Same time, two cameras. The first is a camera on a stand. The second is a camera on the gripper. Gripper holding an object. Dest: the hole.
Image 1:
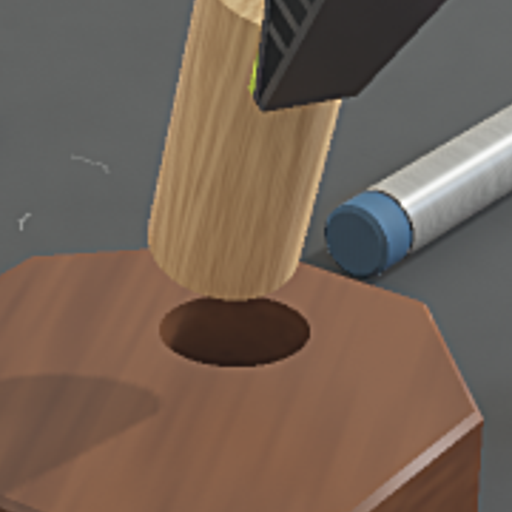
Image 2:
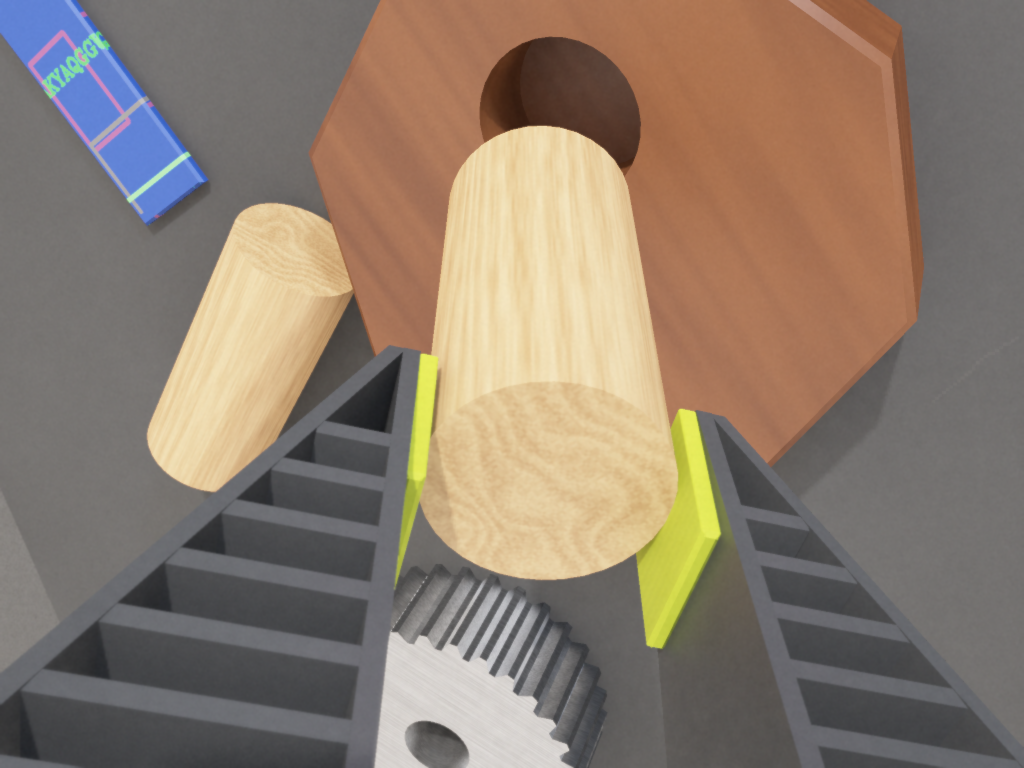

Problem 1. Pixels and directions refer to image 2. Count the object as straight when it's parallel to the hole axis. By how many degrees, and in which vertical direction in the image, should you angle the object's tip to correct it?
5.1° down
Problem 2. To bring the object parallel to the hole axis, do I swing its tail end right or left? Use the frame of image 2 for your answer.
Left
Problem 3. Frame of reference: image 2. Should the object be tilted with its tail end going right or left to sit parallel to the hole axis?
Left
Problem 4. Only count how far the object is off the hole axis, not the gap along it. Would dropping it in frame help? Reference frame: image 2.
No
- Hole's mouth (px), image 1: [234, 330]
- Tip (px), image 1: [223, 243]
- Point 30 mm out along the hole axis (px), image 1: [237, 161]
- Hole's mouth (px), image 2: [558, 123]
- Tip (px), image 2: [539, 211]
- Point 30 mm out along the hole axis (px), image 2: [481, 194]
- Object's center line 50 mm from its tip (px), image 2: [546, 452]
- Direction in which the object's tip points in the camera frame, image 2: [0.01, -0.58, 0.81]
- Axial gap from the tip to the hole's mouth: 19.0 mm
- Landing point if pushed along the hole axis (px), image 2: [582, 165]
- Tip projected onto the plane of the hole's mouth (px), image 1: [222, 350]
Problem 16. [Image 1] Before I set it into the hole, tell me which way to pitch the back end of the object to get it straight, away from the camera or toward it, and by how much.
Away from the camera by 18.6°
